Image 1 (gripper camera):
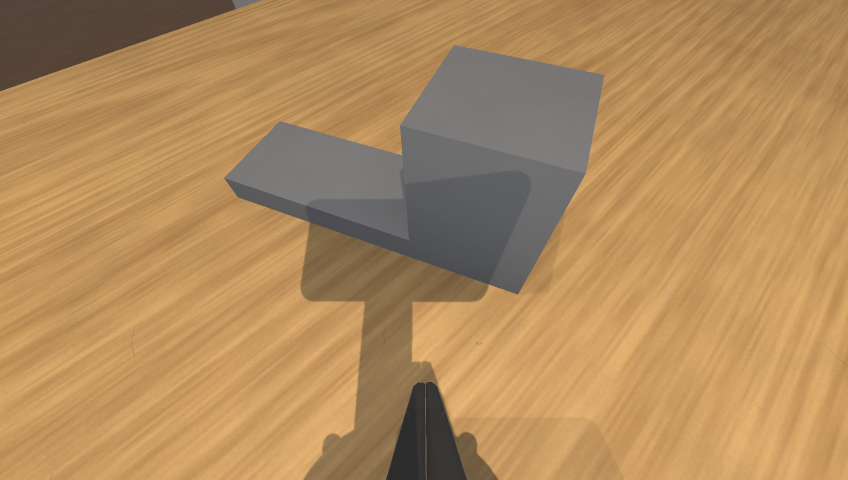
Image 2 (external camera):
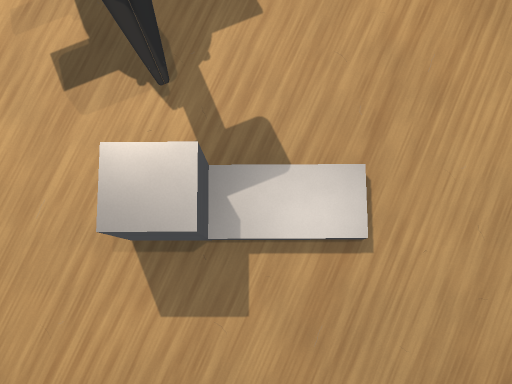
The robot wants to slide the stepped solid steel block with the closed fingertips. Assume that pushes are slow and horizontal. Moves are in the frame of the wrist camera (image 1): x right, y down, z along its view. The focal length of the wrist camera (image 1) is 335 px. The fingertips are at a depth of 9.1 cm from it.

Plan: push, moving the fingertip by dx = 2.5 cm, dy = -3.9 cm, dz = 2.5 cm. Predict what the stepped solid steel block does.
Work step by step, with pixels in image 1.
The push goes from (425, 387) to (497, 242).
In image 1, it goes mostly up.
The center of mass is at (439, 182). Projected to the push's height, it's at (438, 198).
The push's line passes right of the center of mass.
Pushing up, right of the center of mass, turns it counterclockwise.
Answer: It slides, and turns counterclockwise by about 10° (seen from above).

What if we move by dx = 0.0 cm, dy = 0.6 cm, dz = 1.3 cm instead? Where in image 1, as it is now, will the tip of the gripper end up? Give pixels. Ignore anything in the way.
(425, 388)
